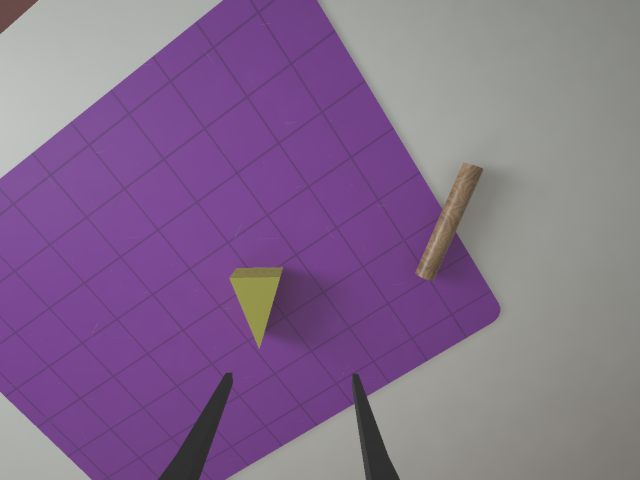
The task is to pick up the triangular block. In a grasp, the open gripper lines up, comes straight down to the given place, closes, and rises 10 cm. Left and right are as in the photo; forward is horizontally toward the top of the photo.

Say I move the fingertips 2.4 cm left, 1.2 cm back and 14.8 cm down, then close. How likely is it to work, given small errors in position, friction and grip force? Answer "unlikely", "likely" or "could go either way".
unlikely

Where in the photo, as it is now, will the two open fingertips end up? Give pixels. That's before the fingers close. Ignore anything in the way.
[246, 289] and [309, 289]

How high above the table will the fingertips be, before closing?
0.9 cm

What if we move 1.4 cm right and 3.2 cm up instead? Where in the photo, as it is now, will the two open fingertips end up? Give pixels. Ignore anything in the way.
[247, 426] and [393, 427]

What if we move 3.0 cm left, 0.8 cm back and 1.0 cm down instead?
[181, 379] and [293, 380]

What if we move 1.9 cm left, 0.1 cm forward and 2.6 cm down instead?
[209, 347] and [313, 348]

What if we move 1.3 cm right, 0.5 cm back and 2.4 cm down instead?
[266, 359] and [370, 360]
